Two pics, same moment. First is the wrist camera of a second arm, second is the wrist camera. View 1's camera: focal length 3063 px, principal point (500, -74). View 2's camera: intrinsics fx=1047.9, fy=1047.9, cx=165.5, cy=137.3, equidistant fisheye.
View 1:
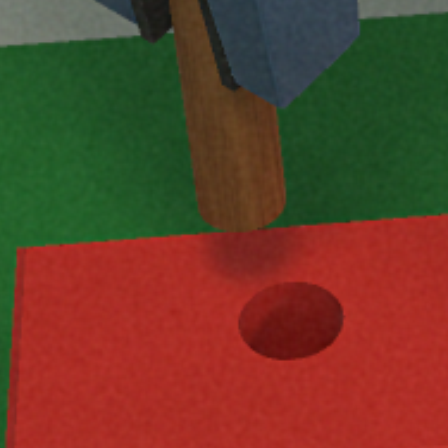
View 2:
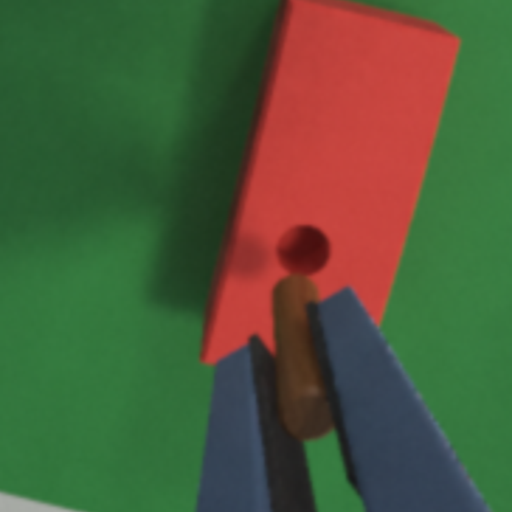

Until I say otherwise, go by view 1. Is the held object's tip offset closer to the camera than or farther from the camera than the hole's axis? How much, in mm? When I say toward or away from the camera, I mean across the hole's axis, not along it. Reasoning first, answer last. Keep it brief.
View 1: leading end at (242, 206), hole at (291, 320)
View 2: leading end at (295, 294), hole at (303, 250)
Let g be the gap along the axis, d the offset away from view 1's camera, and s the offset to the right in view 1
s ≈ -2.6 mm
In view 1 it looks 8.9 mm out along the axis: 0.67 g + 0.74 d + 0.01 s = 8.9
In view 2 it looks -2.1 mm across the axis (right is positive): -0.94 d + 0.33 s = -2.1
Solving: g = 11.9 mm, d = 1.3 mm
So: 1.3 mm farther
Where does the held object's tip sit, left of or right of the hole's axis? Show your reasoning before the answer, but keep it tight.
Leading end at (242, 206), hole at (291, 320)
Gap along the axis ≈ 11.8 mm
Pushed straight in, it lands at (256, 312)
Its miss has a component of 33.9 px left
Scale that way ≈ 12.91 px/mm
Offset = 33.9 / 12.91 = 2.6 mm
So: left
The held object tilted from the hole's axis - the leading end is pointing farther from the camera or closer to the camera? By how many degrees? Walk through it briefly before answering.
If it were straight, the held object would be seen about 45° from end-on
It's seen about 45° from end-on
Its tail end leans 45 - 45 = 0°
So: 0°
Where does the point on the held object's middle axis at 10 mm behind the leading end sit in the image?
(230, 111)
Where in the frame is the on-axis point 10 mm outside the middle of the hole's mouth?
(280, 231)
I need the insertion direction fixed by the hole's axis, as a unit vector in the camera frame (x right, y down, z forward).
[0.03, 0.76, 0.65]
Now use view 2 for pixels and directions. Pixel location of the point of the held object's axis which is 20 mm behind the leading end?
(302, 355)
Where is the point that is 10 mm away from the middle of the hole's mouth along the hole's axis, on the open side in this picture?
(307, 274)
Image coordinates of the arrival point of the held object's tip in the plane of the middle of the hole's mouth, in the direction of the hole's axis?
(291, 265)
